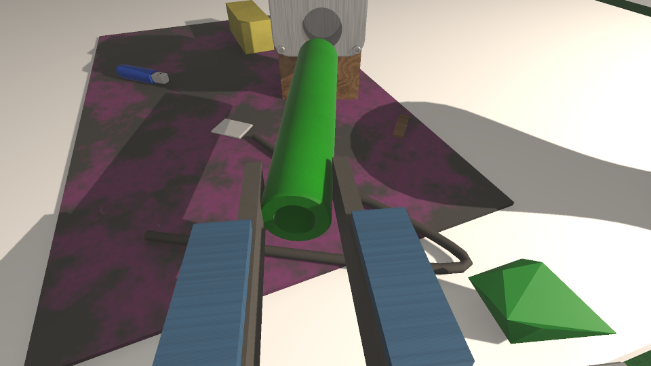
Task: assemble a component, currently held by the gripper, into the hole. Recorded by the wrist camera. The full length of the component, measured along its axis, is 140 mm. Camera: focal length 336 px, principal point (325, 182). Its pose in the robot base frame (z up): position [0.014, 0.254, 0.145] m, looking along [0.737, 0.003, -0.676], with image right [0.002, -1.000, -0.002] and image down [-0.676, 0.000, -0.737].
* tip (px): (317, 58)
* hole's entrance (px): (321, 29)
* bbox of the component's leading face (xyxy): [298, 38, 337, 77]
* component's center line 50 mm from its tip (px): (312, 95)
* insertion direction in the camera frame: [0.00, -0.68, 0.74]
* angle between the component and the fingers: 11°
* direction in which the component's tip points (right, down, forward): [0.04, -0.68, 0.73]
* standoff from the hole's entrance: 1.81 cm
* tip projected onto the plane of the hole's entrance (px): (318, 48)

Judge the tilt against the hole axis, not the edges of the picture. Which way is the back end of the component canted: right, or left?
It's canted left.

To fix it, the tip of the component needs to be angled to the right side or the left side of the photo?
It needs to be angled to the left side.

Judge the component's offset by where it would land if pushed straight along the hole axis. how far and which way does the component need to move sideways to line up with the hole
2.0 mm right

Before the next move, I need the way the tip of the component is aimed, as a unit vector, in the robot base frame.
[1.00, -0.04, 0.01]

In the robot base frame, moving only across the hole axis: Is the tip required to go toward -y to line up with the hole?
yes

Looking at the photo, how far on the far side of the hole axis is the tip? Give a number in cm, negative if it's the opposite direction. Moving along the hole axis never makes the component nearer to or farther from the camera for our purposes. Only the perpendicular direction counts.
1.27

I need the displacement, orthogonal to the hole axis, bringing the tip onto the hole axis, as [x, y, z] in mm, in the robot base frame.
[0.0, -2.6, 12.6]

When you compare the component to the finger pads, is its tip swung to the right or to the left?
right

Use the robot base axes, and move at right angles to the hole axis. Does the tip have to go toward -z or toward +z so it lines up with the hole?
+z

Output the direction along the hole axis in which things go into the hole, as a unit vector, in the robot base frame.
[1.00, 0.00, 0.00]
